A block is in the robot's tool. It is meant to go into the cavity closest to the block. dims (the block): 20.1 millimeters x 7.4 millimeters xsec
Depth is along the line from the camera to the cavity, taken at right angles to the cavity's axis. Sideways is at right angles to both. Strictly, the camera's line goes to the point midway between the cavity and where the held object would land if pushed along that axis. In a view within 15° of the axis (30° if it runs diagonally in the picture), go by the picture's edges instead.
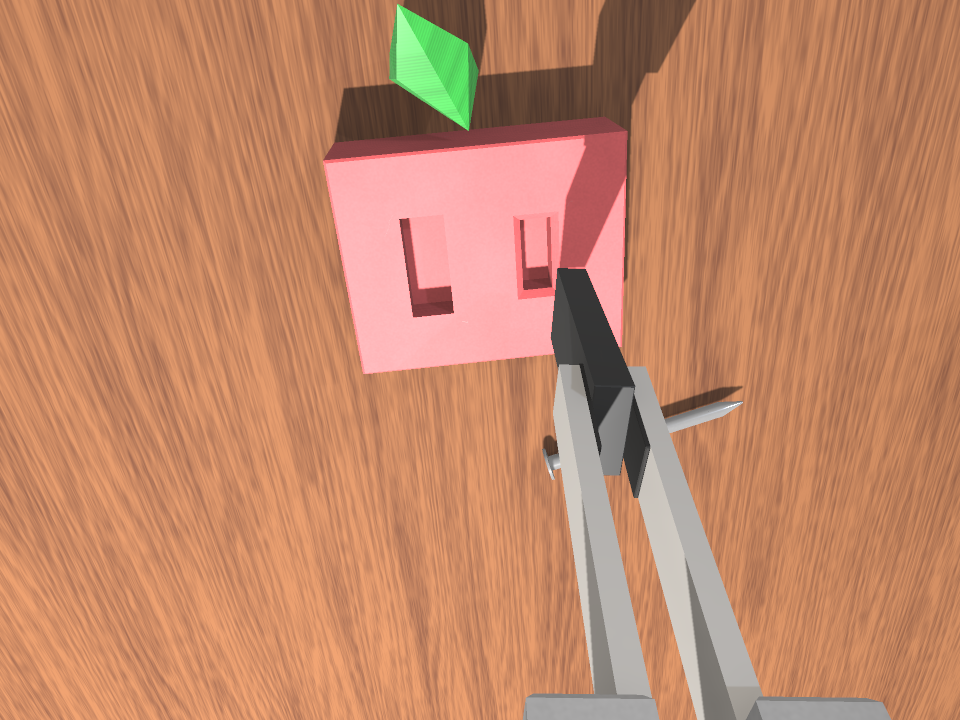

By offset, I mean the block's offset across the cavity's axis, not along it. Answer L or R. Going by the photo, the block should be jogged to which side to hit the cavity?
L
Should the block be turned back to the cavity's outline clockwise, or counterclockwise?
counterclockwise
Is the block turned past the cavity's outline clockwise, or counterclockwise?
clockwise
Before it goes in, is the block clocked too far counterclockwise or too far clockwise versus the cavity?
clockwise
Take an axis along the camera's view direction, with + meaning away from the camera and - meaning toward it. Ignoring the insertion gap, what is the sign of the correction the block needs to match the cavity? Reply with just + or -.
-
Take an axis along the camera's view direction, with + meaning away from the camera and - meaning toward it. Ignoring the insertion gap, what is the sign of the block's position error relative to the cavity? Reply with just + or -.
+
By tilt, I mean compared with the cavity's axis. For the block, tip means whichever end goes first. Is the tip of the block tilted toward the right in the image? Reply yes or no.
yes
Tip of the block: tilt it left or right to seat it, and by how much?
Left by 3.3°
